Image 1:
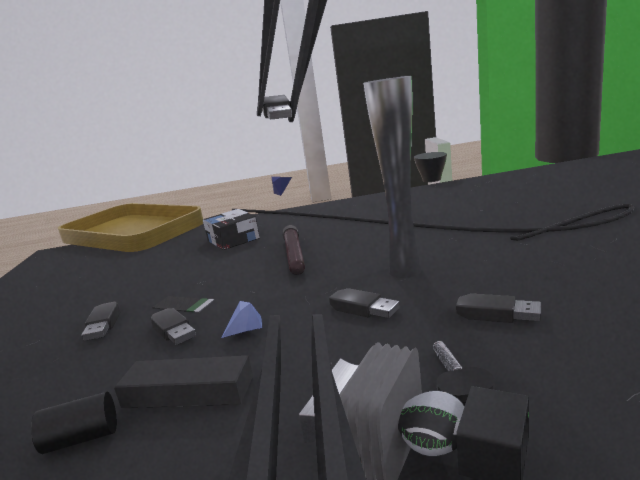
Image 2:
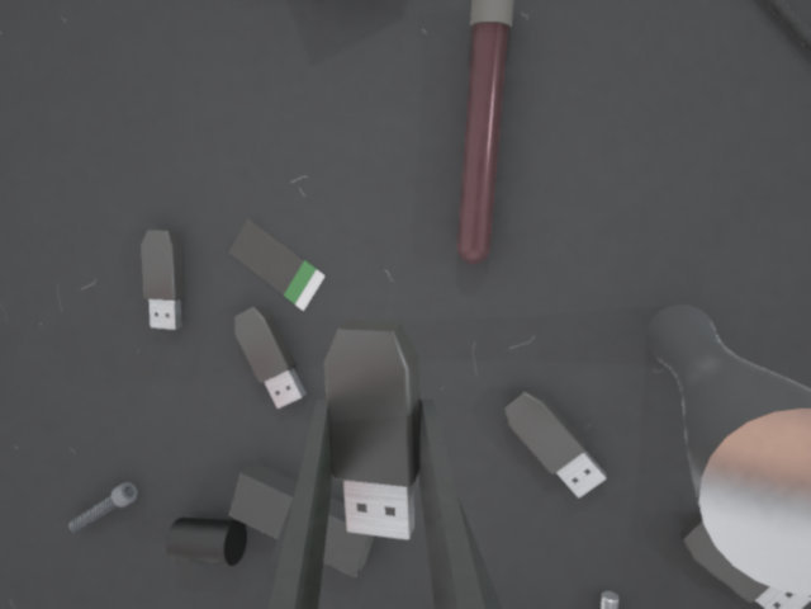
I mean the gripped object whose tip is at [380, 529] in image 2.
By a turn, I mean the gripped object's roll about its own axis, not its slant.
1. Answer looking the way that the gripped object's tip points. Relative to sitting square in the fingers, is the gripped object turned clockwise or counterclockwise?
clockwise
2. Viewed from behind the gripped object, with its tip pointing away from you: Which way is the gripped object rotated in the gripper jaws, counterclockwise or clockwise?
clockwise
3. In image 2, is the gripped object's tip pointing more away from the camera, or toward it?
away
